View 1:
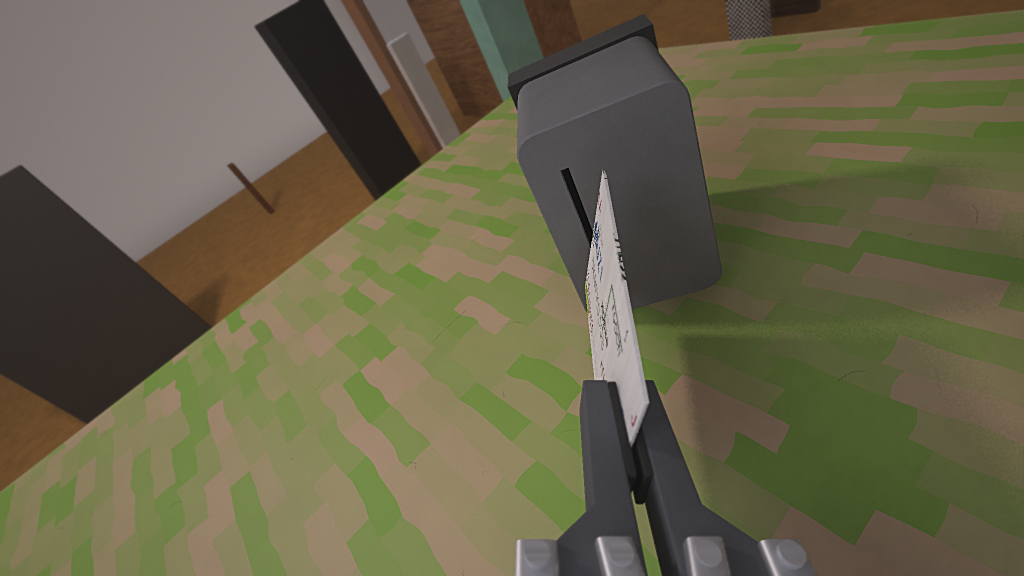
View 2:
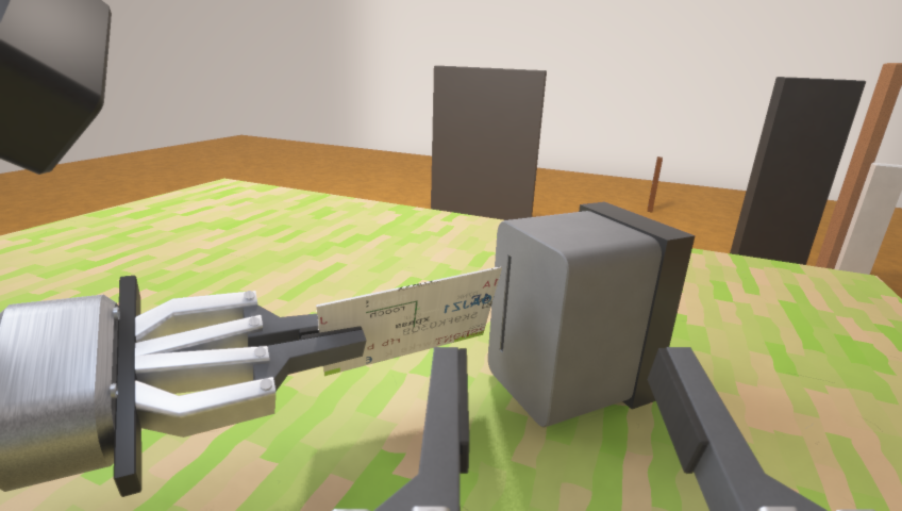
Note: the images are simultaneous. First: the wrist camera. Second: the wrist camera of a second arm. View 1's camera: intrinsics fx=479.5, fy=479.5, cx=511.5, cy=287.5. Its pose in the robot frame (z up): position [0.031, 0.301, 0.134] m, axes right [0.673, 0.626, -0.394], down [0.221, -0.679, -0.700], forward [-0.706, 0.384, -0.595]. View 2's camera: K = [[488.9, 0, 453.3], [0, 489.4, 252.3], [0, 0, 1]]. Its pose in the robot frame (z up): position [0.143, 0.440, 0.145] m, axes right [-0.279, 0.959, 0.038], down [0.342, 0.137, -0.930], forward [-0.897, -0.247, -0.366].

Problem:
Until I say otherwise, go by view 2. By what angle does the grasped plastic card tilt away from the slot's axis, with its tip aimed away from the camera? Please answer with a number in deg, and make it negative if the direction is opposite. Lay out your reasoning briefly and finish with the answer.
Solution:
If it were straight, the grasped plastic card would be seen about 62° from end-on
It's seen about 67° from end-on
Its tail end leans 67 - 62 = 5° farther from the camera, so its tip points closer to the camera
Answer: -5
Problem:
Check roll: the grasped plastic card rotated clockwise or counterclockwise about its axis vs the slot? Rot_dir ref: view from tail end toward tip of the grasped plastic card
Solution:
clockwise
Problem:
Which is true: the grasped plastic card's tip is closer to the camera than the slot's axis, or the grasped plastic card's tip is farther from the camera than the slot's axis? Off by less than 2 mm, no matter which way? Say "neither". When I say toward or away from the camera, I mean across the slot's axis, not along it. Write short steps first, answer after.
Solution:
View 2: tip at (491, 303), slot at (505, 305)
View 1: tip at (593, 234), slot at (588, 230)
Let g be the gap along the axis, d the offset away from view 2's camera, and s the offset downward in view 2
s ≈ -2.7 mm
In view 2 it looks 6.3 mm out along the axis: 0.87 g + 0.49 d = 6.3
In view 1 it looks 1.7 mm across the axis (right is positive): -0.77 d + 0.64 s = 1.7
Solving: g = 9.7 mm, d = -4.5 mm
Answer: closer
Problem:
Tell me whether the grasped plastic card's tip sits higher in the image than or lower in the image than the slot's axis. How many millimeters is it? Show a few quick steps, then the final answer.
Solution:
Tip at (491, 303), slot at (505, 305)
Gap along the axis ≈ 9.8 mm
Pushed straight in, it lands at (508, 299)
Its miss has a component of 5.2 px up in the image
Scale that way ≈ 1.93 px/mm
Offset = 5.2 / 1.93 = 2.7 mm
Answer: 2.7 mm higher
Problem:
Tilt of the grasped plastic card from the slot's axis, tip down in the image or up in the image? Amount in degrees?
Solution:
2° up
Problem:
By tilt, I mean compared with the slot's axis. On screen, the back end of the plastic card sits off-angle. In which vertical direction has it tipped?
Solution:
Down
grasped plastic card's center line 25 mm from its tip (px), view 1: (600, 282)
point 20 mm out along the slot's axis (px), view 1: (594, 262)
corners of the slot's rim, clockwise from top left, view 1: (561, 171), (568, 168), (611, 280), (605, 282)
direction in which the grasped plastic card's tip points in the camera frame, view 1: [0.03, -0.72, 0.70]
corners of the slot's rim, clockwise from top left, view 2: (507, 255), (510, 257), (502, 352), (499, 349)
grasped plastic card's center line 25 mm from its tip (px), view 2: (446, 313)
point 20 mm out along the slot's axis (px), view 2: (471, 312)
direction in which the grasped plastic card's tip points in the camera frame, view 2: [0.92, -0.18, 0.34]
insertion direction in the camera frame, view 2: [0.90, -0.13, 0.42]
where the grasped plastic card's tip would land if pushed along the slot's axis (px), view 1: (591, 219)
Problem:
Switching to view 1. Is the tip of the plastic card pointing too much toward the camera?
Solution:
Yes
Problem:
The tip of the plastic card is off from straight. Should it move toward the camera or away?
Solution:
away
